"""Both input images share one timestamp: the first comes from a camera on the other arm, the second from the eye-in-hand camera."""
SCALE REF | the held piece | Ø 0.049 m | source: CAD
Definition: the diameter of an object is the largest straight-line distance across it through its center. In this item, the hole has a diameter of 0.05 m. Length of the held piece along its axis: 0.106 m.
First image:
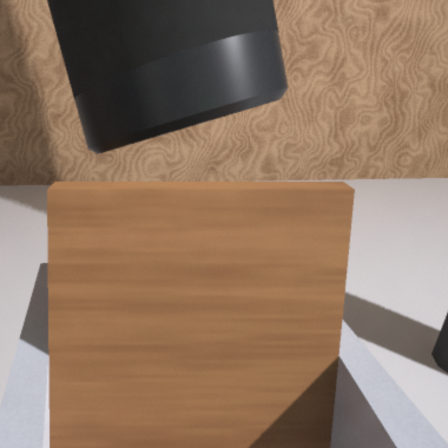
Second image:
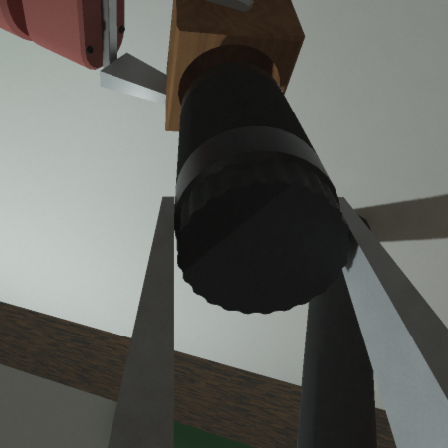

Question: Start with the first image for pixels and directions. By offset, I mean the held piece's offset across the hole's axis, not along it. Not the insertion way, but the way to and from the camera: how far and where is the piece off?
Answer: 1.2 mm too far from the camera

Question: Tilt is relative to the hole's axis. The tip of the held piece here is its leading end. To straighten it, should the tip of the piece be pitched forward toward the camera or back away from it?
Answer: The tip should be pitched forward toward the camera.

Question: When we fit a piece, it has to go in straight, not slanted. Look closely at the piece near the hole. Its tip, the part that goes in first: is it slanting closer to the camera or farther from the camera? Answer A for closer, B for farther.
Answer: B

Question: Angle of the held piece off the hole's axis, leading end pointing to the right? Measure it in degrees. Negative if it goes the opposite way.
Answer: 15.1

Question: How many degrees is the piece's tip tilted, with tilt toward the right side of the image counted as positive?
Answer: 15.1°

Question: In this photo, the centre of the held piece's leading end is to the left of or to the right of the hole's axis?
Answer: Right

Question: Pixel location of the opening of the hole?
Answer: (174, 184)

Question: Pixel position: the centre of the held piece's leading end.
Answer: (184, 128)

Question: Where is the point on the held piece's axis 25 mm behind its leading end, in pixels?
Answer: (160, 22)

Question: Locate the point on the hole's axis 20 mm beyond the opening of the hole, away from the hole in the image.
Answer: (177, 101)

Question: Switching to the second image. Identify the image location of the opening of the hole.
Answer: (228, 91)

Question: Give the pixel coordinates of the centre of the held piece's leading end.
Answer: (231, 112)

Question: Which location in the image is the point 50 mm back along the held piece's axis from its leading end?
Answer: (241, 160)

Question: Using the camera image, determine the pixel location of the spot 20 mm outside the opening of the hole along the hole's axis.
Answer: (231, 116)

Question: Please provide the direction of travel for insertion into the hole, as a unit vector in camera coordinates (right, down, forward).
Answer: [0.02, -0.77, 0.64]

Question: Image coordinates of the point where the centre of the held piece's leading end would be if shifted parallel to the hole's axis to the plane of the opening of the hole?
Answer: (229, 95)

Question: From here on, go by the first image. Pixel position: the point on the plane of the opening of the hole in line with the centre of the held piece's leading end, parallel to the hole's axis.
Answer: (182, 184)
